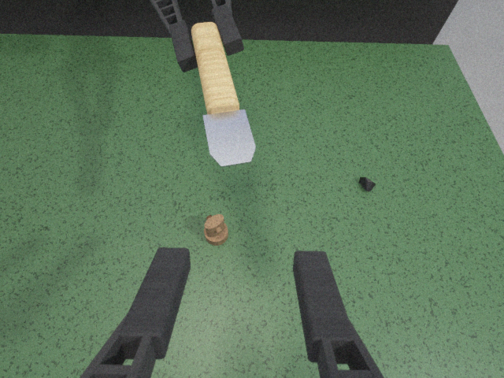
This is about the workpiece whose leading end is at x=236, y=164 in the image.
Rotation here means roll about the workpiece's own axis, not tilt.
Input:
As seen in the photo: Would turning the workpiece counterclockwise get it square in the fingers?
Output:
Yes
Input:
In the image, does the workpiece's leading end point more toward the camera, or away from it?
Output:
Toward
